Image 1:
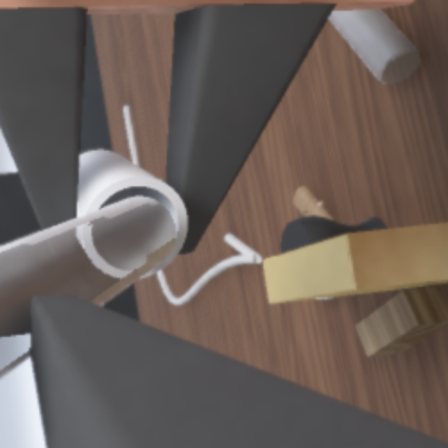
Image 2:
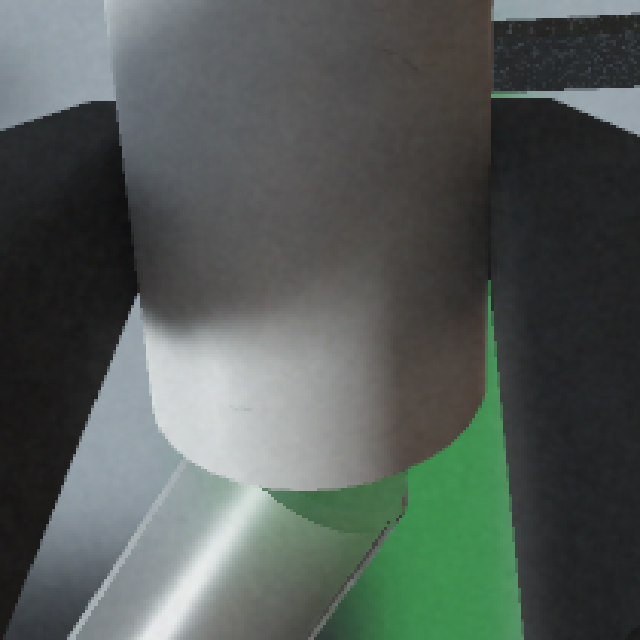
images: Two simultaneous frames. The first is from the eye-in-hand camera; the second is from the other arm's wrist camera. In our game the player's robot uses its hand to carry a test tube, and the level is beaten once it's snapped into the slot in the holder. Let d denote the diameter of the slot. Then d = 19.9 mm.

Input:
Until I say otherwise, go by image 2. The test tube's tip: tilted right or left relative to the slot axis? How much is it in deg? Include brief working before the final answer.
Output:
Tip at (324, 438)
20 mm back along its center line: (198, 622)
If it were straight, that would be at (334, 638)
The difference has a component of 134.6 px left
At about 12.63 px/mm, that's 134.6 / 12.63 = 10.7 mm
Its back end leans asin(10.7 / 20) = 32° that way, so its tip points right
Final answer: right, 32 deg

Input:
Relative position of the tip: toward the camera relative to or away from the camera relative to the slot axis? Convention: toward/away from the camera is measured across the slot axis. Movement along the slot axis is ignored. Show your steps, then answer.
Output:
Image 2: tip at (324, 438), slot at (321, 376)
Image 1: tip at (140, 232), slot at (134, 229)
Let g be the gap along the axis, d the offset away from image 2's camera, and s the offset to the right in image 2
s ≈ -0.1 mm
In image 2 it looks 4.5 mm out along the axis: 0.82 g - 0.58 d = 4.5
In image 1 it looks 1.3 mm out along the axis: 0.35 g + 0.58 d + 0.74 s = 1.3
Solving: g = 5.0 mm, d = -0.7 mm
Final answer: toward
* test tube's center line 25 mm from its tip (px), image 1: (99, 254)
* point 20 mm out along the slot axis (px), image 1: (159, 254)
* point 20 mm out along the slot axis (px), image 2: (332, 585)
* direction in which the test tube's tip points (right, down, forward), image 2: [0.52, -0.81, -0.27]
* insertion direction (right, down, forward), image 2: [-0.01, -0.93, -0.38]
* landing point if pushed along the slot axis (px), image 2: (321, 381)
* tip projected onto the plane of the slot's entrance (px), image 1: (135, 226)

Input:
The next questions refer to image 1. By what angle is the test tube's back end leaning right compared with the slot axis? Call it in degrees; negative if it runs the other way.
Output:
-32

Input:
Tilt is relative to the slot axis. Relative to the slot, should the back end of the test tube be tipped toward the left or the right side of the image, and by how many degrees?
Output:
Toward the right side, 32 degrees
